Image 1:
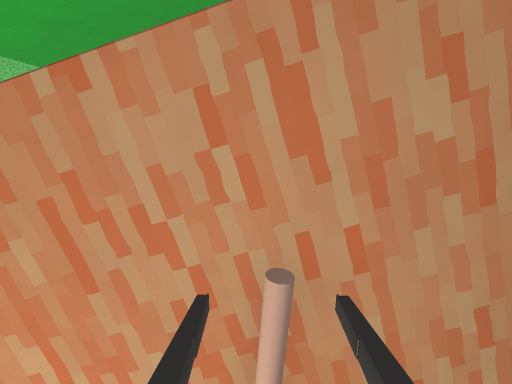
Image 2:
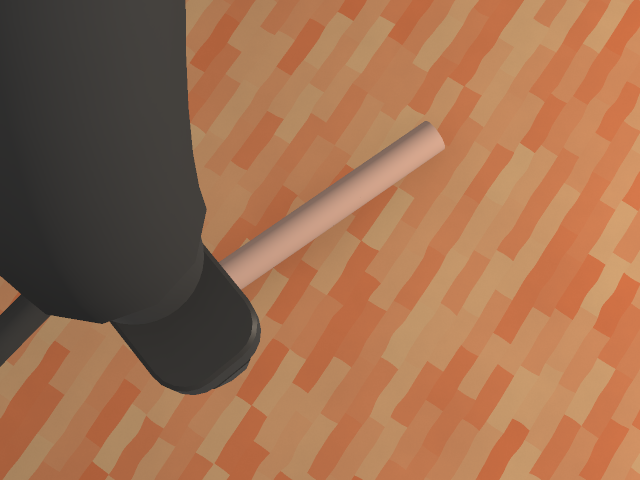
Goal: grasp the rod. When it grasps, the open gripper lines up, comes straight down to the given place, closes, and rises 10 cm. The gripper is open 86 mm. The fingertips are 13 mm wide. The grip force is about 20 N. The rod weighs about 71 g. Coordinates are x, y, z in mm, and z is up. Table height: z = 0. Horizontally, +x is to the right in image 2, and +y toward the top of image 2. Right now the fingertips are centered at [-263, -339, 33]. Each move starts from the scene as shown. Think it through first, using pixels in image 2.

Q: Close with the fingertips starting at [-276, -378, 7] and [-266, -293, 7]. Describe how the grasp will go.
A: Open fingertips: [169, 379] and [189, 244]
Their height above the table: 7 mm
Way in: clear.
The fingers overlap it by 15 mm from their tips.
They only catch its edge, so the first finger pushes it aside.
Answer: A finger catches its edge, and pushes it aside.

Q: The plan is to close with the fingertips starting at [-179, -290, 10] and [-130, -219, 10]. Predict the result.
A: Open fingertips: [326, 238] and [400, 132]
Their height above the table: 10 mm
Way in: a finger hits the rod at [409, 133].
Answer: A finger hits the rod on the way in.

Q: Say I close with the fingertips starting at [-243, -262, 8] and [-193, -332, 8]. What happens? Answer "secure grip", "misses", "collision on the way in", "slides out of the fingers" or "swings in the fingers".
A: Open fingertips: [227, 197] and [303, 305]
Their height above the table: 8 mm
Way in: clear.
The fingers overlap it by 15 mm from their tips.
Width at the pads: 21 mm
Once gripped, the pads press on it head-on.
Weight: about 71 g
Center of mass: [308, 222], 33 mm horizontally from the middle of where it's gripped
The pads can hold that.
Answer: secure grip

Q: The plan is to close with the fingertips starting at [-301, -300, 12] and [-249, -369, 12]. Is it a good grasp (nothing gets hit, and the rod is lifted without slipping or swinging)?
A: Open fingertips: [133, 254] and [213, 363]
Their height above the table: 12 mm
Way in: clear.
The fingers overlap it by 10 mm from their tips.
Width at the pads: 22 mm
Once gripped, the pads press on it about 5° from head-on.
Weight: about 71 g
Center of mass: [308, 222], 99 mm horizontally from the middle of where it's gripped
The pads can hold that.
Answer: Yes.

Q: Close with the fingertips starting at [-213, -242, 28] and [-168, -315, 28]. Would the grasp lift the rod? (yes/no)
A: Open fingertips: [272, 158] and [344, 273]
Their height above the table: 28 mm
Way in: clear.
Between the pads: nothing. They close 6 mm short of it.
Answer: no
